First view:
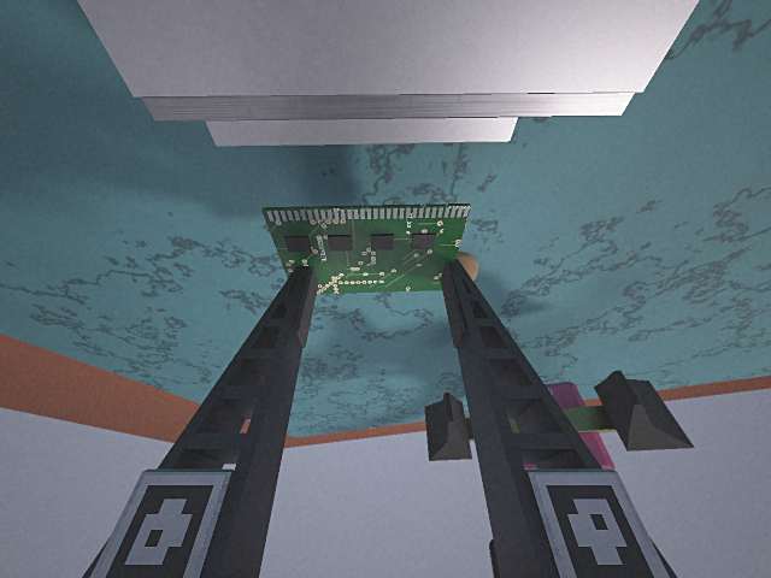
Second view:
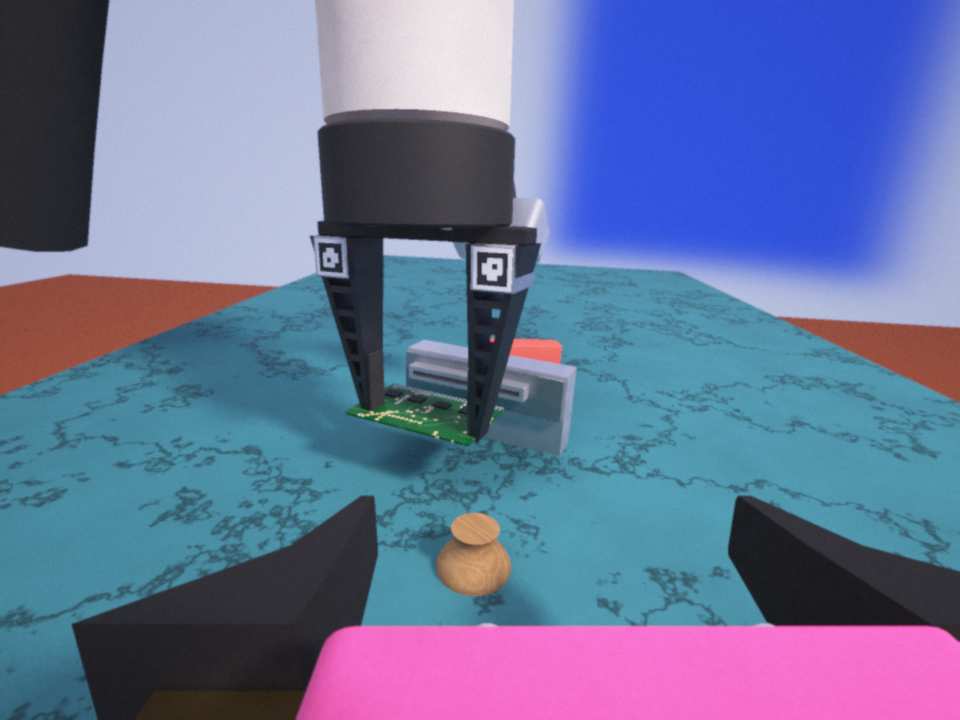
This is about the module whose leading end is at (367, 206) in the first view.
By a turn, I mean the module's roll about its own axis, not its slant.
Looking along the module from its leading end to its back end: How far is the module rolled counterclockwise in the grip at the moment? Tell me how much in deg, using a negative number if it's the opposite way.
+2.0
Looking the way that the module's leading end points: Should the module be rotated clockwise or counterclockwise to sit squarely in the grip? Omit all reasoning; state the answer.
Counterclockwise
